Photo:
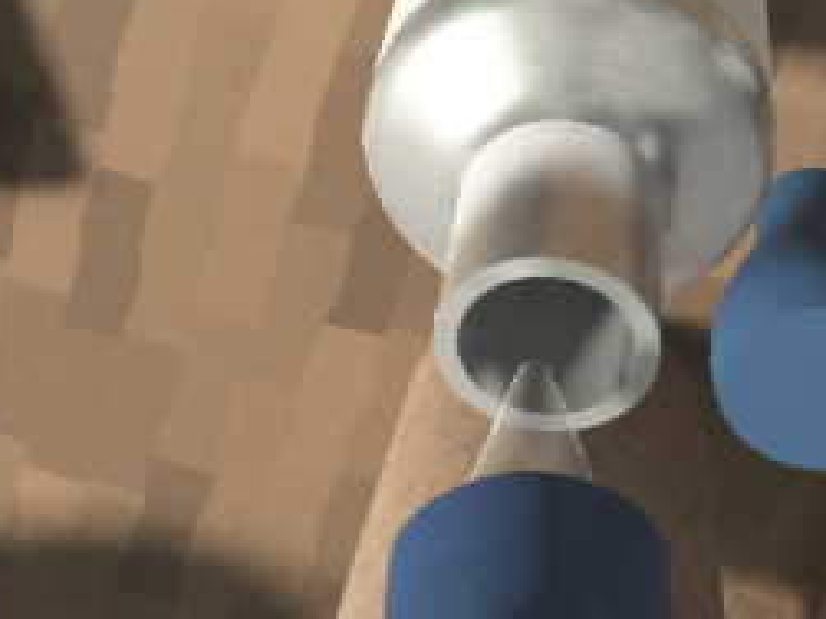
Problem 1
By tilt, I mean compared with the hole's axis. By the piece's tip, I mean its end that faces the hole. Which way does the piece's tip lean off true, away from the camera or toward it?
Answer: Toward
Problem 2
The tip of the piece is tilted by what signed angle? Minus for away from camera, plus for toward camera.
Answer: +3°
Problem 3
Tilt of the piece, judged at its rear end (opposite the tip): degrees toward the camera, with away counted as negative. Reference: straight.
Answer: -3°
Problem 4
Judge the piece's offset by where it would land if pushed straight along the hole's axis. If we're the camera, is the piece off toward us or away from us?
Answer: away from us
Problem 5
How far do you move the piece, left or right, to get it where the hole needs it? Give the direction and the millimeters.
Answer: 1 mm right
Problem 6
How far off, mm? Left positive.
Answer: 1 mm
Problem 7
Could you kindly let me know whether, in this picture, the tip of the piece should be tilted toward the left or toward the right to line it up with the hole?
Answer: The tip should be tilted toward the right.
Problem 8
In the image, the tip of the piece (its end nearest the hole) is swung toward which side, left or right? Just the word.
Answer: left
